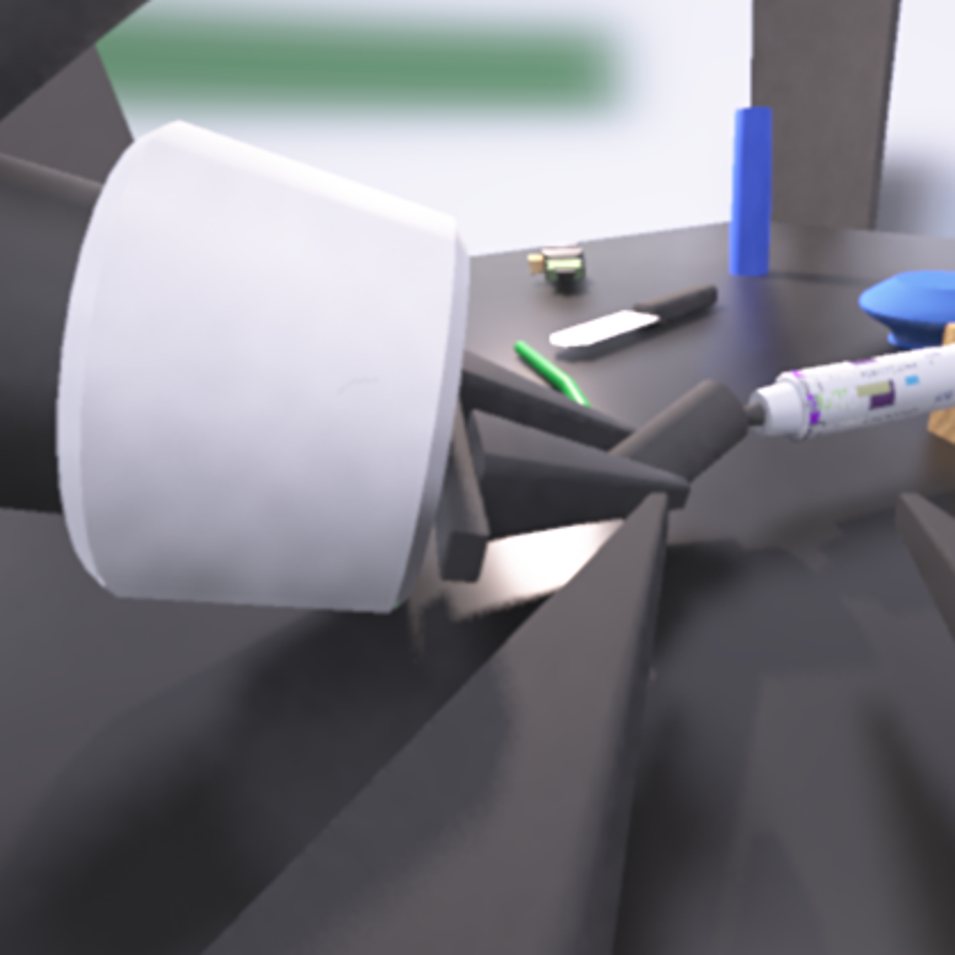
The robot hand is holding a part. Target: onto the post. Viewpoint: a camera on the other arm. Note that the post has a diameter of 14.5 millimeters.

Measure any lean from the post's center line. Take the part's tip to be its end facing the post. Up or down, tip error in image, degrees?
Up 23°
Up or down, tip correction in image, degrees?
Down 23°
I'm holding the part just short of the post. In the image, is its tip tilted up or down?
Up
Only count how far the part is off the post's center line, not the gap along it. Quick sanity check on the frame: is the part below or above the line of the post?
Above
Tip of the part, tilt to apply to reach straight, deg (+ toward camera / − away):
10°
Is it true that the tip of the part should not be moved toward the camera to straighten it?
No
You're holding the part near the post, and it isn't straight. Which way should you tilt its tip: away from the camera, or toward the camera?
toward
